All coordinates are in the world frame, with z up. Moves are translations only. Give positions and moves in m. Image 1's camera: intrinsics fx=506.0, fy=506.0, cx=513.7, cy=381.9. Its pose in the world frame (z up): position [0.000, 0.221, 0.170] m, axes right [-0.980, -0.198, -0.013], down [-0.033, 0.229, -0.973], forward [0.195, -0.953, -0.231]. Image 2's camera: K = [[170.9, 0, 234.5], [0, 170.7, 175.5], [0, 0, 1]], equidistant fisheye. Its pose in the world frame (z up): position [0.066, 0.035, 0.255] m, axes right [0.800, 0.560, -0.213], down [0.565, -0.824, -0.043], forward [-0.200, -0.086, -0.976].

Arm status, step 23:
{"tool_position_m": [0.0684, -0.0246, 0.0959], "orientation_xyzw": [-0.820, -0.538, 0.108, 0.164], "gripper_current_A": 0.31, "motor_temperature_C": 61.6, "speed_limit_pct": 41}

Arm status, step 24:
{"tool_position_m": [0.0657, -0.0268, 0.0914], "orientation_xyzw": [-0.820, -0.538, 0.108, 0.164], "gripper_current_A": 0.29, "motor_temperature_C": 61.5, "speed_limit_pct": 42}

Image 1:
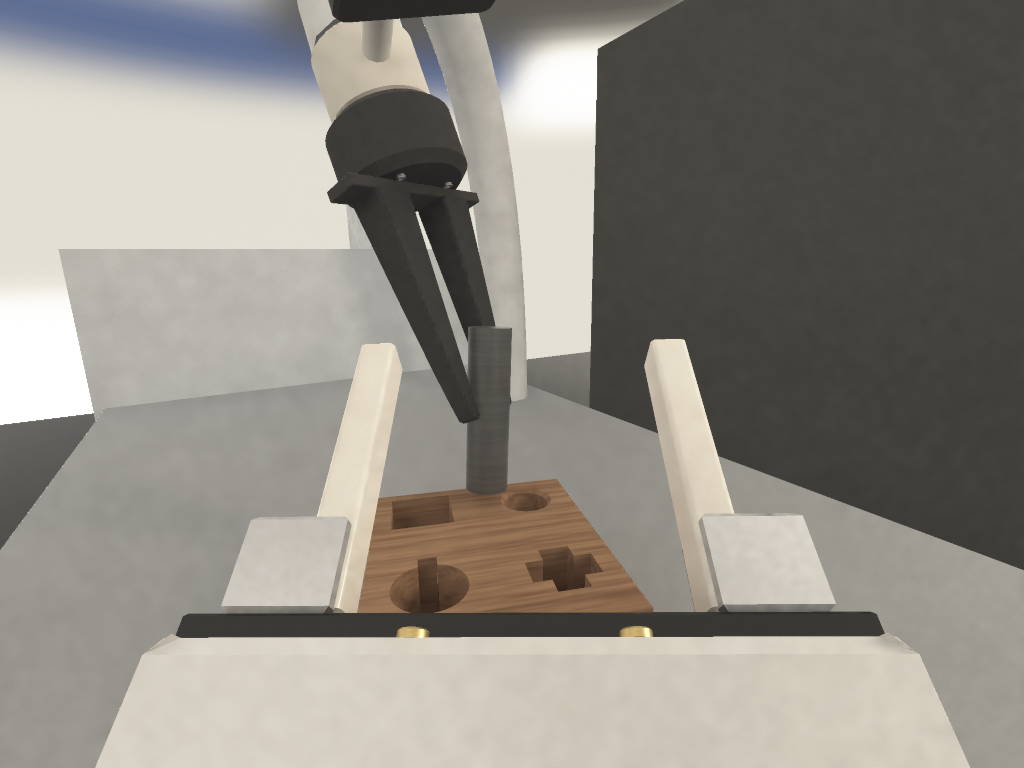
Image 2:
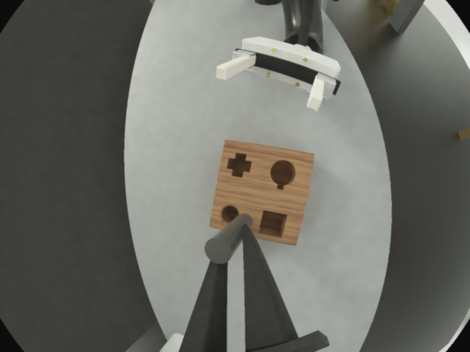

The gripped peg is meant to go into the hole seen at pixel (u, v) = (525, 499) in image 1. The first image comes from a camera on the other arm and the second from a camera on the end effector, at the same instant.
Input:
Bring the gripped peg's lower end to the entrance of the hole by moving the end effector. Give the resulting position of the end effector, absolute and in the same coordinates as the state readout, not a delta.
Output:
[0.0454, -0.0329, 0.0830]

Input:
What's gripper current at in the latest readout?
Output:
0.29 A
